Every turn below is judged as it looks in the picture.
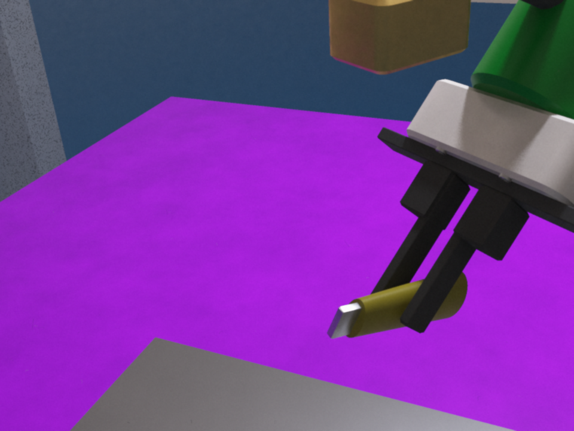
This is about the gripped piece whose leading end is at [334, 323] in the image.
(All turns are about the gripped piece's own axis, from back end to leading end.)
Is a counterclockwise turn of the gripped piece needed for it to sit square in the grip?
Yes

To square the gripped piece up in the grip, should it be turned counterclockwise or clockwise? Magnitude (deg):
Counterclockwise, 16°
